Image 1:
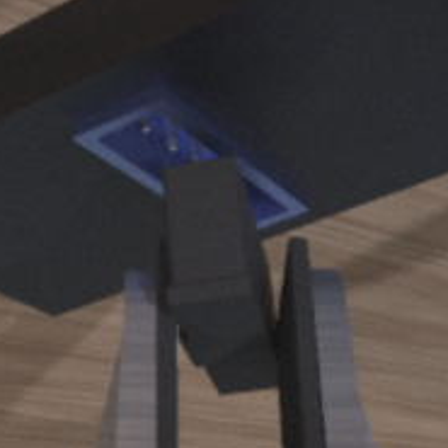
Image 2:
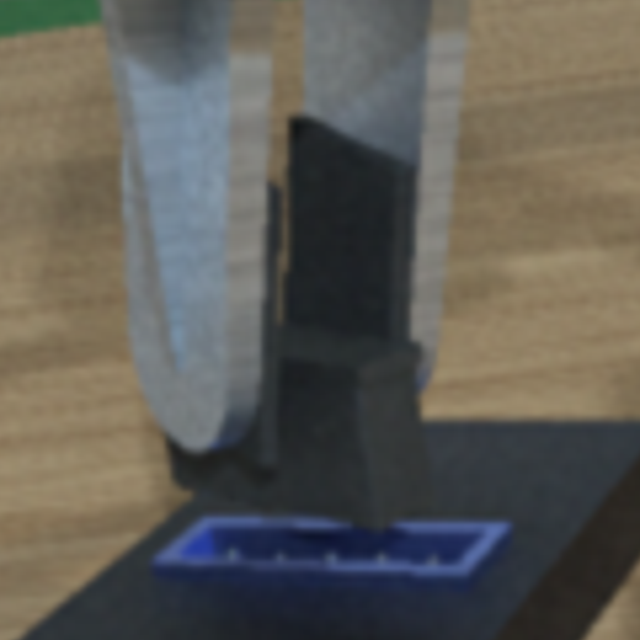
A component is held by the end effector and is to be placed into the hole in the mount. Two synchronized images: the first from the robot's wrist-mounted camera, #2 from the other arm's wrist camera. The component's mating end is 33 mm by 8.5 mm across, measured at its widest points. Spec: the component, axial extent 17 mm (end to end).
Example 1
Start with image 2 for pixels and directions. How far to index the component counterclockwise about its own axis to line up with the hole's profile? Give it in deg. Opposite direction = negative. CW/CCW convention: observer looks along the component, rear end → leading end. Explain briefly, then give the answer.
Across its leading end, its midline runs from (269, 510) to (327, 484)
Matched to the hole, that would run from (280, 511) to (316, 483)
So it's rolled about 21° clockwise
Final answer: 21

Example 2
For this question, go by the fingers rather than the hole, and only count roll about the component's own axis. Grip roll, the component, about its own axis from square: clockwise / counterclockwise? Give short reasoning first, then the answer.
Across its leading end, its midline runs from (269, 510) to (327, 484)
Square in the fingers, that would run from (264, 508) to (332, 485)
So it's rolled about 12° counterclockwise
Final answer: counterclockwise

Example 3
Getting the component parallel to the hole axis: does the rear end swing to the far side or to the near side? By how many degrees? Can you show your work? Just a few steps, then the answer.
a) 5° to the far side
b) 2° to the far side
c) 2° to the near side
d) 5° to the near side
If it were straight, the component would be seen about 70° from end-on
It's seen about 72° from end-on
Its rear end leans 72 - 70 = 2° to the far side, so its leading end points to the near side
Final answer: c
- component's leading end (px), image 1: (219, 220)
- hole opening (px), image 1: (199, 177)
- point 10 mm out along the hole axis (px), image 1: (209, 248)
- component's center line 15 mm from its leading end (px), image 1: (232, 333)
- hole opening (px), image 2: (328, 544)
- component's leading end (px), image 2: (298, 497)
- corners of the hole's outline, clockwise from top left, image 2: (174, 555), (211, 524), (487, 530), (456, 565)
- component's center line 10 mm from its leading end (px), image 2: (283, 406)
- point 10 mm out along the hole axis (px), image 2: (311, 456)
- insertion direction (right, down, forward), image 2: [0.10, 0.97, 0.22]
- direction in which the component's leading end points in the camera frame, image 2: [0.10, 0.98, 0.19]
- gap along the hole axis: 5.8 mm
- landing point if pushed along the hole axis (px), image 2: (308, 547)
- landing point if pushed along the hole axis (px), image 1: (214, 179)
